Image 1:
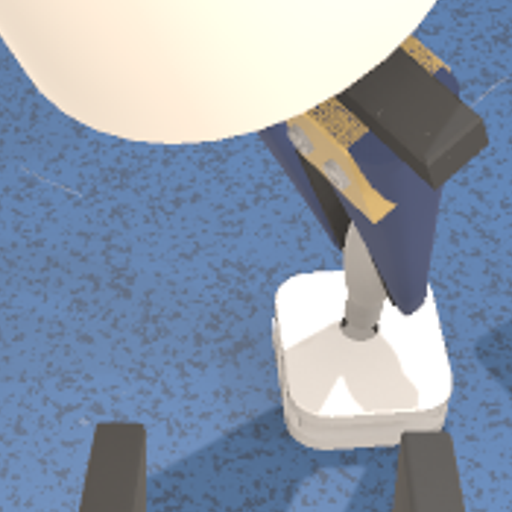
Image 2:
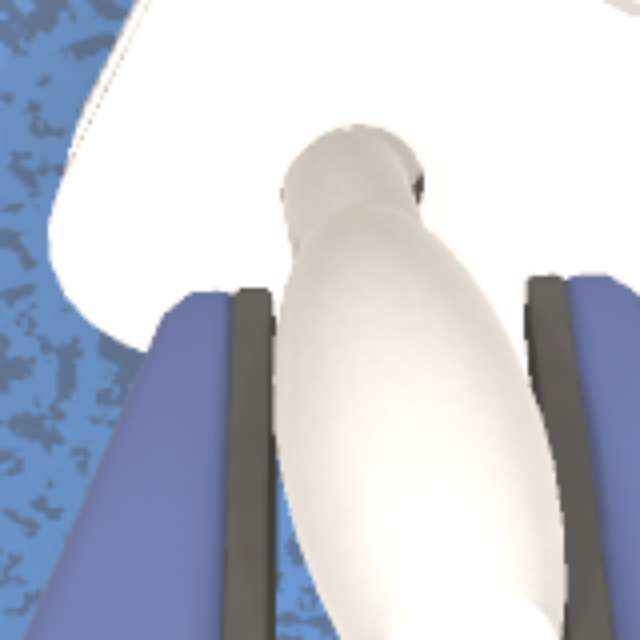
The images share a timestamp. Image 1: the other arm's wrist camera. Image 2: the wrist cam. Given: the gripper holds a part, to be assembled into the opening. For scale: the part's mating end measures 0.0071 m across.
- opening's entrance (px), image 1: [359, 326]
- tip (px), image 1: [362, 314]
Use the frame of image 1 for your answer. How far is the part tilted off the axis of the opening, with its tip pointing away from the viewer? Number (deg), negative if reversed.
8
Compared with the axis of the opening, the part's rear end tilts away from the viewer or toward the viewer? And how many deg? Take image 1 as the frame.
toward, 8°
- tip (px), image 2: [343, 187]
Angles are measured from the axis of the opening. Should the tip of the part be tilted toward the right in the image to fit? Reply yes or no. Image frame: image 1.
yes
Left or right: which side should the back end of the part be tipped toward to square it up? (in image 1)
Left
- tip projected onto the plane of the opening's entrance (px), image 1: [361, 321]
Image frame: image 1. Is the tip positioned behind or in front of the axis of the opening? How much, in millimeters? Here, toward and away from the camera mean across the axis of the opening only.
behind, 1.2 mm
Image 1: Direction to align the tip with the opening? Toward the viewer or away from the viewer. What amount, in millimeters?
toward, 1.2 mm
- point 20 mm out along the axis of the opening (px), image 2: [362, 406]
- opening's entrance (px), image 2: [358, 184]
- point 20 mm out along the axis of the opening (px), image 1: [370, 249]
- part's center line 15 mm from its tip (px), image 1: [373, 266]
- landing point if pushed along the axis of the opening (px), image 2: [343, 168]
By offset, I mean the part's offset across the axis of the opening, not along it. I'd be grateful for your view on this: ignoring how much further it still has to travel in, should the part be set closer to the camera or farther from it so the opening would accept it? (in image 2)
farther
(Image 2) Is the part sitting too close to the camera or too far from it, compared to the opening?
Too close
